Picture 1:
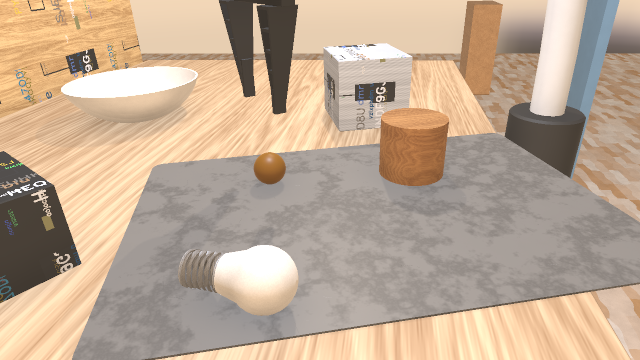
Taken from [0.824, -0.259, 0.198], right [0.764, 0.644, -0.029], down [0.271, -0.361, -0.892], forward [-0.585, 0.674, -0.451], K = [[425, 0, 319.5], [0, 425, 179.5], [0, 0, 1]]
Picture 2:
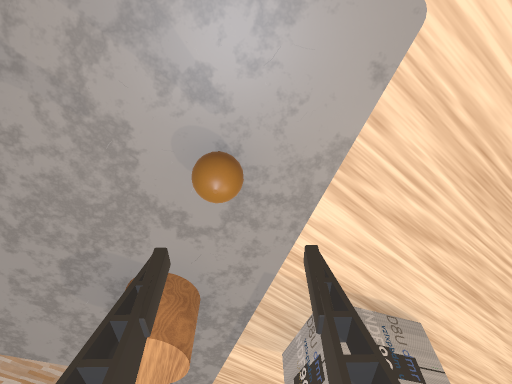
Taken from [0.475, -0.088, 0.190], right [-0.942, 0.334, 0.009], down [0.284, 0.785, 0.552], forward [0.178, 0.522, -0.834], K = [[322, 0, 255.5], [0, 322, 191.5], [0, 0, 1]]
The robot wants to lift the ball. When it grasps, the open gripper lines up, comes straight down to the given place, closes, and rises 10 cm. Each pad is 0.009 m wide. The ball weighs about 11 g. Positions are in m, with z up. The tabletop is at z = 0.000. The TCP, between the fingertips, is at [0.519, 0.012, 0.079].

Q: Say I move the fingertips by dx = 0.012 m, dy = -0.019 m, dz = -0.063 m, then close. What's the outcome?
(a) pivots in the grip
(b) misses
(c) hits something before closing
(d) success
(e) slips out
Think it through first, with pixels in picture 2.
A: Open fingertips: [159, 166] and [263, 164]
Their height above the table: 0.015 m
Way in: clear.
The fingers overlap it by 0.016 m from their tips.
Width at the pads: 0.031 m
Once gripped, the pads press on it about 10° from head-on.
Weight: about 11 g
Center of mass: [217, 177], 0.008 m horizontally from the middle of where it's gripped
The pads can hold that.
Answer: d
